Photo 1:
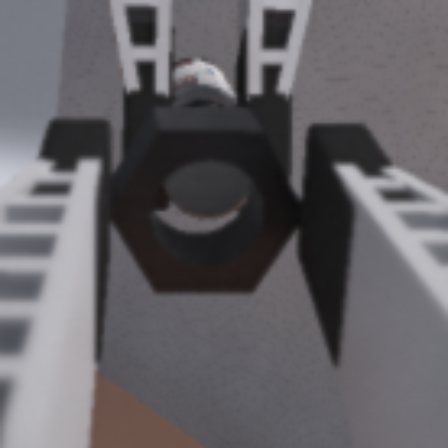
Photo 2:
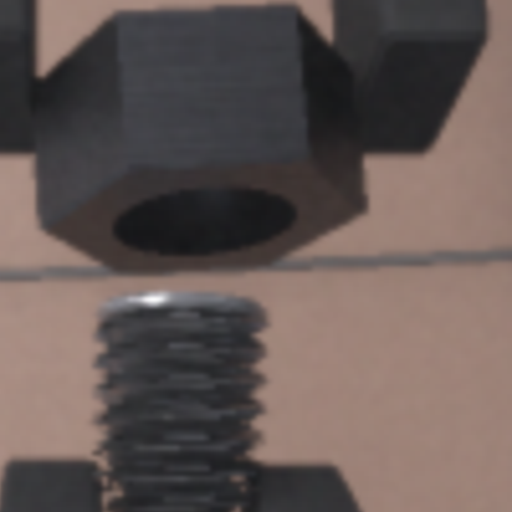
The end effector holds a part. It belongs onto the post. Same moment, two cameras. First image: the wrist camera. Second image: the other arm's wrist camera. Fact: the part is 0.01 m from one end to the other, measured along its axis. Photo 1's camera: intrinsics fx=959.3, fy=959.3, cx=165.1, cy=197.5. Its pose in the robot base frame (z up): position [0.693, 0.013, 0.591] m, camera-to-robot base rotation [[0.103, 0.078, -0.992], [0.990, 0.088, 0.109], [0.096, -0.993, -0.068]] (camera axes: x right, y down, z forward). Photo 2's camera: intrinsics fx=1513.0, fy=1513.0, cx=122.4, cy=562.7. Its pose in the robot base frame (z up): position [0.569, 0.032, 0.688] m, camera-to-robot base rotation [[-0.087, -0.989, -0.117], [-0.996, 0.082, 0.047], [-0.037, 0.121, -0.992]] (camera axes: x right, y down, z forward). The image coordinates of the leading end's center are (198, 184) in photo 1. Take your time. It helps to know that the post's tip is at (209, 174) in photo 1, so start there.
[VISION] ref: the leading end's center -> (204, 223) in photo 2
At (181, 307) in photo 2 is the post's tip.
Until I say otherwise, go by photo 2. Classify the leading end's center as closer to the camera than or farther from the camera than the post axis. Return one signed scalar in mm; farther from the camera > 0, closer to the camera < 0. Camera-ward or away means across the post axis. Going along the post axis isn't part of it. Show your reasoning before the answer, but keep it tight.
Leading end at (204, 223), post at (181, 307)
Gap along the axis ≈ 5.7 mm
Pushed straight on, it lands at (203, 308)
Its miss has a component of 0.9 px farther from the camera
Scale that way ≈ 2.78 px/mm
Offset = 0.9 / 2.78 = 0.3 mm
=> 0.3

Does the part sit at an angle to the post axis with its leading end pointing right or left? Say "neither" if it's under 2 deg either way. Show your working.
Leading end at (204, 223)
10 mm back along its center line: (193, 82)
If it were straight, that would be at (207, 74)
The difference has a component of 13.7 px left
At about 14.91 px/mm, that's 13.7 / 14.91 = 0.9 mm
Its back end leans asin(0.9 / 10) = 5° that way, so its leading end points right
=> Right

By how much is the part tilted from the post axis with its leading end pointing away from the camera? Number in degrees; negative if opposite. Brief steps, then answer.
Leading end at (204, 223)
10 mm back along its center line: (193, 82)
If it were straight, that would be at (207, 74)
The difference has a component of 6.4 px farther from the camera
At about 5.01 px/mm, that's 6.4 / 5.01 = 1.3 mm
Its back end leans asin(1.3 / 10) = 7° that way, so its leading end points closer to the camera
=> -7

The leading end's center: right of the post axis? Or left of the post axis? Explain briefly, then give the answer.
Leading end at (204, 223), post at (181, 307)
Gap along the axis ≈ 5.7 mm
Pushed straight on, it lands at (203, 308)
Its miss has a component of 21.8 px right
Scale that way ≈ 15.06 px/mm
Offset = 21.8 / 15.06 = 1.4 mm
=> Right
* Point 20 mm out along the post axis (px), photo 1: (215, 209)
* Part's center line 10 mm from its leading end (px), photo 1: (207, 214)
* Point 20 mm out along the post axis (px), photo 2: (186, 7)
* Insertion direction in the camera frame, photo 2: [-0.02, 1.00, -0.02]
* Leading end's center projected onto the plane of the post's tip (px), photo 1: (197, 176)
